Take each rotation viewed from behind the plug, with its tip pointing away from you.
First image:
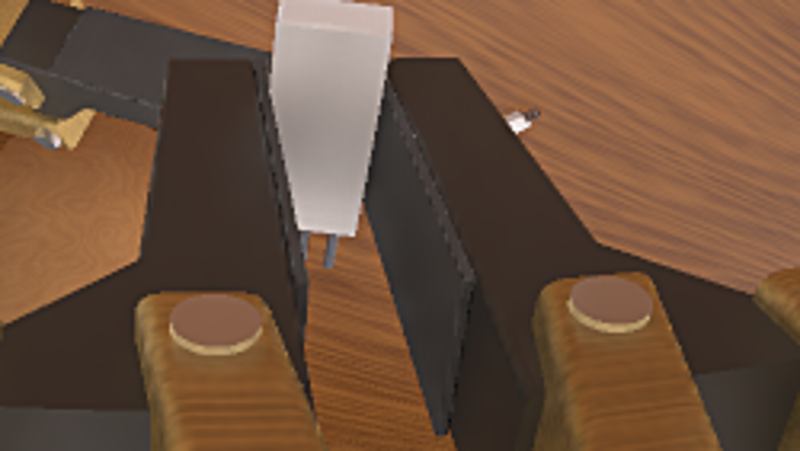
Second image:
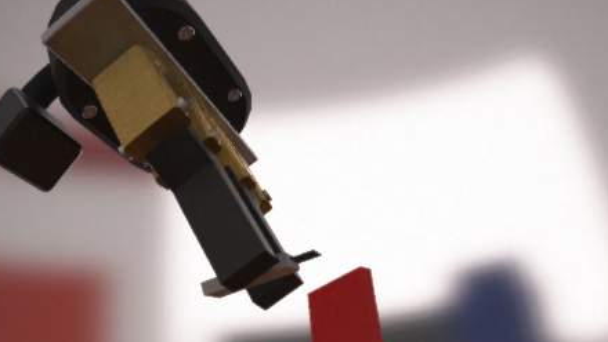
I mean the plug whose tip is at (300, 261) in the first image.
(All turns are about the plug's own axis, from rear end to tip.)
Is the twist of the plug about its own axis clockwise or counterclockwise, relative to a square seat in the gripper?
Clockwise
